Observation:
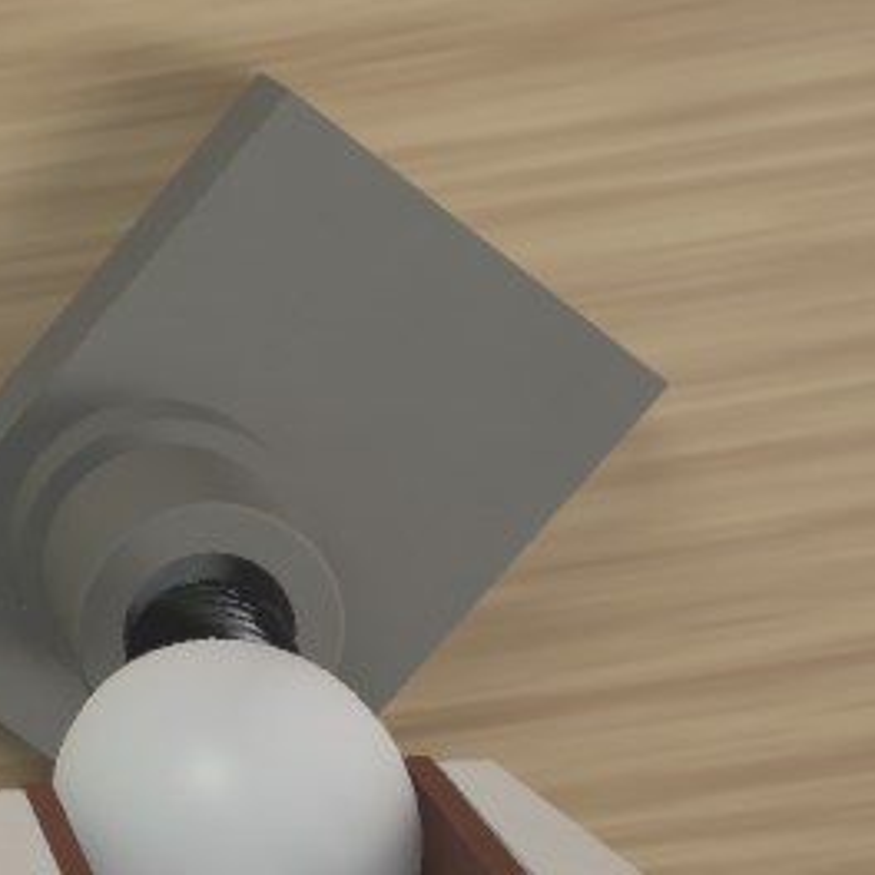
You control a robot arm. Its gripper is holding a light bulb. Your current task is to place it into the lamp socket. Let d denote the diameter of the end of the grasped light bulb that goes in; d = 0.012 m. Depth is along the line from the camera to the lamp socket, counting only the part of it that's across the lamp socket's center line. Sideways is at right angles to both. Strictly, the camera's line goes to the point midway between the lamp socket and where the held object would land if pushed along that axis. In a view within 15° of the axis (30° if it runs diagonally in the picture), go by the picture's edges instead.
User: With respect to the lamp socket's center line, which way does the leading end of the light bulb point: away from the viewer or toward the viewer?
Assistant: Away
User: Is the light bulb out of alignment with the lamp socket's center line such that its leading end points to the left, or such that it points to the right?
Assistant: Right
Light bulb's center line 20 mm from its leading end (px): [227, 782]
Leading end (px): [211, 654]
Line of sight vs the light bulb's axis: 22 degrees
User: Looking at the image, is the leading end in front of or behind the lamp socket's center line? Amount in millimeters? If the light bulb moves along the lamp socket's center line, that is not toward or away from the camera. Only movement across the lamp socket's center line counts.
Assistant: 1.2 mm in front
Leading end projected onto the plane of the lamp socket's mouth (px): [194, 624]
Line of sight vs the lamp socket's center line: 28 degrees
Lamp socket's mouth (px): [209, 633]
